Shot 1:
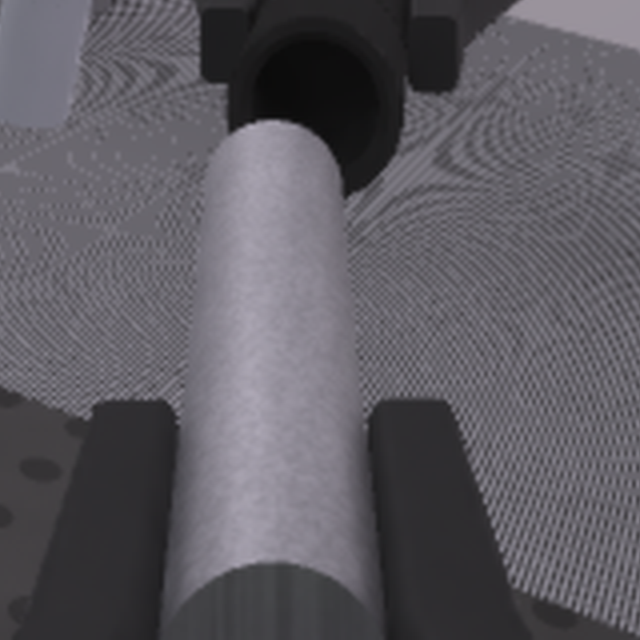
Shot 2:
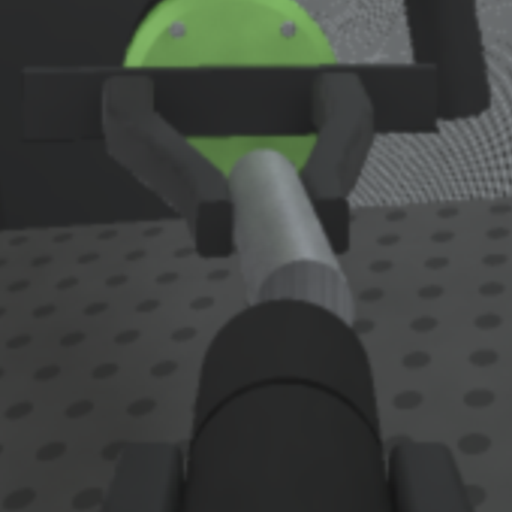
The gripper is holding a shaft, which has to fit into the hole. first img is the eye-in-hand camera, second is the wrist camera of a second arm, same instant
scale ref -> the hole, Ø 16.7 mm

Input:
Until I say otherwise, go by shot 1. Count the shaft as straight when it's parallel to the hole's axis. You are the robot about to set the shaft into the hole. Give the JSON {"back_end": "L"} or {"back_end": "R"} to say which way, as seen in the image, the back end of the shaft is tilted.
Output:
{"back_end": "R"}
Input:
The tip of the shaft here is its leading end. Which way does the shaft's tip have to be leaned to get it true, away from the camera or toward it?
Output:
Away
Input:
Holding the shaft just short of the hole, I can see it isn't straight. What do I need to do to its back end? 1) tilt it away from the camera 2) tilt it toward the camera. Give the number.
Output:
2
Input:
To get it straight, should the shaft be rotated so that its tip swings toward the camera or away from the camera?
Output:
Away from the camera
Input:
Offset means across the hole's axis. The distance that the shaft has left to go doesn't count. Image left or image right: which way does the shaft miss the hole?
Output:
Image left
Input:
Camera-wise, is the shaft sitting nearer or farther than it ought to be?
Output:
farther
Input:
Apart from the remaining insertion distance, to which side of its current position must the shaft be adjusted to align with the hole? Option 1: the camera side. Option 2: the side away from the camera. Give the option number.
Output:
1
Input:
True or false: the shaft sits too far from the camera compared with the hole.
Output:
True
